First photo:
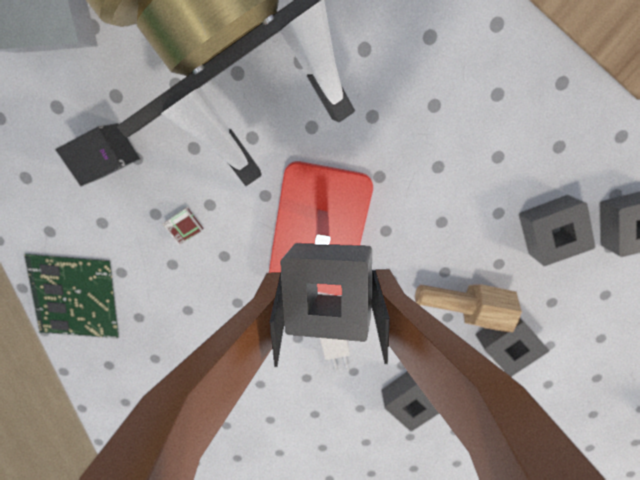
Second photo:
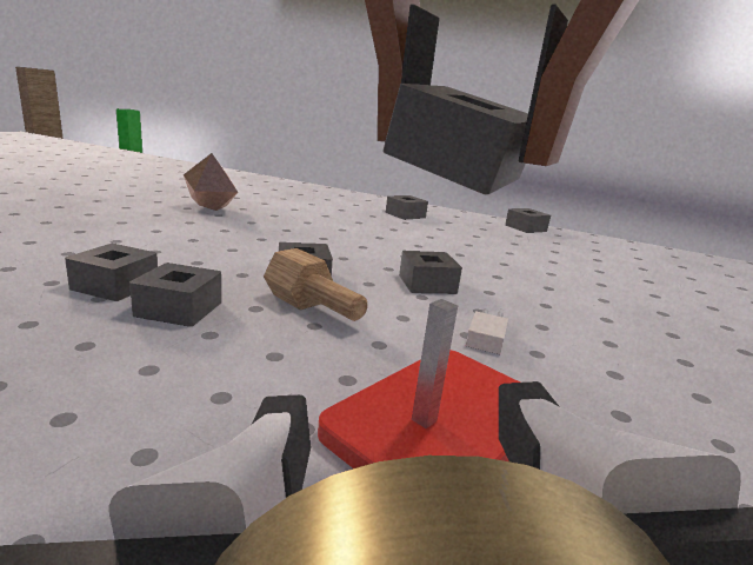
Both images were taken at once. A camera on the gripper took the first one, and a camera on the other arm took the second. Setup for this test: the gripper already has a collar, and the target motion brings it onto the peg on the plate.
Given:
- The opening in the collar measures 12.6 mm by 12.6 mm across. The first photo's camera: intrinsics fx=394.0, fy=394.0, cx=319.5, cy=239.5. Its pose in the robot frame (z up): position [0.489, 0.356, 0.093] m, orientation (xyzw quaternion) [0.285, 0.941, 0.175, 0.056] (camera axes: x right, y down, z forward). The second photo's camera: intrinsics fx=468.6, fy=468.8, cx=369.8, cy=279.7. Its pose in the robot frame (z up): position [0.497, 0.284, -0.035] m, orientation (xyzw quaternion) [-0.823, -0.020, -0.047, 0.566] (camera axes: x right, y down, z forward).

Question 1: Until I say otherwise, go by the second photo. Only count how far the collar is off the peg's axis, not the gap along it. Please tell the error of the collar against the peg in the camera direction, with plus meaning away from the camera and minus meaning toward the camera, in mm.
+1.9 mm
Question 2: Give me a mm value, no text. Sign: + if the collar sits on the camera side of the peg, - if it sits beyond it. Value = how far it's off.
-1.9
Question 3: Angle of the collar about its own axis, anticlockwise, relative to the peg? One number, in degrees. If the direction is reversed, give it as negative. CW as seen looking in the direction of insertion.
13
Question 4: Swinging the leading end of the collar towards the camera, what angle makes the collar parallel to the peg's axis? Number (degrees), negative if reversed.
7
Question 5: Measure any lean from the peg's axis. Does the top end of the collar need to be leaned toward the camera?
No
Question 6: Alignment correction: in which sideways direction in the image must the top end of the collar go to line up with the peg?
Left
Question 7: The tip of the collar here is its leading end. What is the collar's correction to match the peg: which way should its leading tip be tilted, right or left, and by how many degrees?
Right, 10 degrees
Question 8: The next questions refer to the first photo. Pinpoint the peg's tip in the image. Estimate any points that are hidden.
(322, 242)
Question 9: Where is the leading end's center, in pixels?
(332, 280)
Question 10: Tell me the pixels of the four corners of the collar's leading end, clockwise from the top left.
(293, 242), (372, 245), (371, 318), (296, 312)
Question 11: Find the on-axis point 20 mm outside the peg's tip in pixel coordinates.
(322, 258)
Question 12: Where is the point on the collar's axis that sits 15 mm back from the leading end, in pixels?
(325, 297)
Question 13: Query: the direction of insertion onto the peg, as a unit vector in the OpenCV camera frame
[0.01, -0.36, 0.93]
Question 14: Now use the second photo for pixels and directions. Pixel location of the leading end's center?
(453, 166)
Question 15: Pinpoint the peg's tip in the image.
(444, 304)
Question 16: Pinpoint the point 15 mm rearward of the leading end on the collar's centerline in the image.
(472, 112)
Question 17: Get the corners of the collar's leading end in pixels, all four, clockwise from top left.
(380, 152), (428, 143), (520, 179), (487, 196)
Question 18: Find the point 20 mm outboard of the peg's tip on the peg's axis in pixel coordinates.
(454, 242)
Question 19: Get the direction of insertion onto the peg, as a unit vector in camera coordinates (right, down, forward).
[-0.10, 0.93, 0.35]
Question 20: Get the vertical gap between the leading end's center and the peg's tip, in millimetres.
41.4 mm
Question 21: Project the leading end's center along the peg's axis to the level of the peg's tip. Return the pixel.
(432, 300)
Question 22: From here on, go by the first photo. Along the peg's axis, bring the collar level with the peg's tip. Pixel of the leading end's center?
(330, 242)
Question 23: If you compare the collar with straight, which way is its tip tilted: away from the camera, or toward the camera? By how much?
Away from the camera, 3 degrees
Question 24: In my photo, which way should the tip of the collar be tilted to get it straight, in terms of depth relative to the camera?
Toward the camera
